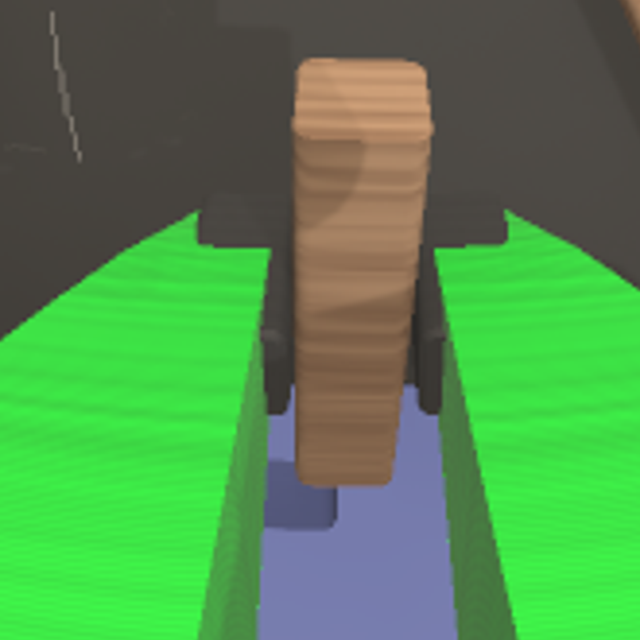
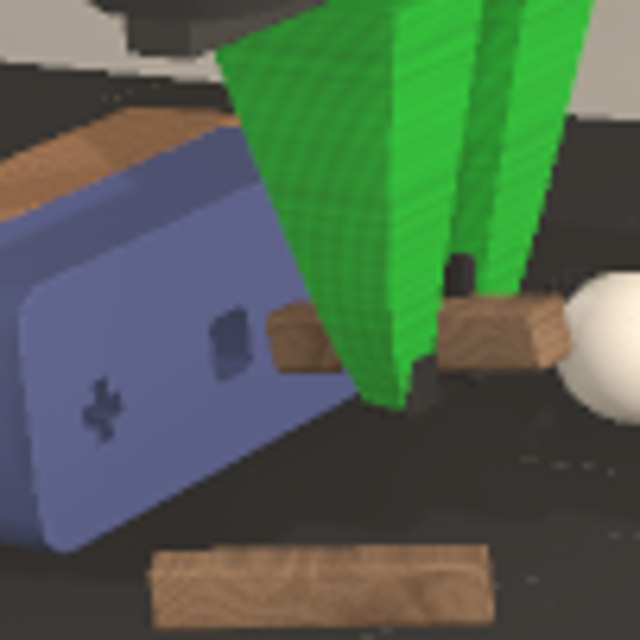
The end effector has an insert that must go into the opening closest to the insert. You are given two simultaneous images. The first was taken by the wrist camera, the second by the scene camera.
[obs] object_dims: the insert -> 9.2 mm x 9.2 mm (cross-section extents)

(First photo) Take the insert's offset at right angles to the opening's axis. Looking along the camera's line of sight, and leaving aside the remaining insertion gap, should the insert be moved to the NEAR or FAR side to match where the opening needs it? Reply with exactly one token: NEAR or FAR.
FAR
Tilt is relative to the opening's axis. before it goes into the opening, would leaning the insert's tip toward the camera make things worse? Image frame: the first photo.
no
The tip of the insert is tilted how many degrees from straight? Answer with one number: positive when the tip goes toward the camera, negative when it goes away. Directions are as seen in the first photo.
-8°
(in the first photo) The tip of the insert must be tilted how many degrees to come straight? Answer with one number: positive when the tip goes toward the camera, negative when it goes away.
+8°
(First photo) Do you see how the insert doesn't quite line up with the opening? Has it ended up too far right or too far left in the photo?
It's ended up too far right.
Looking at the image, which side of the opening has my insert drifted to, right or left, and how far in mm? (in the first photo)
Right, 5.8 mm
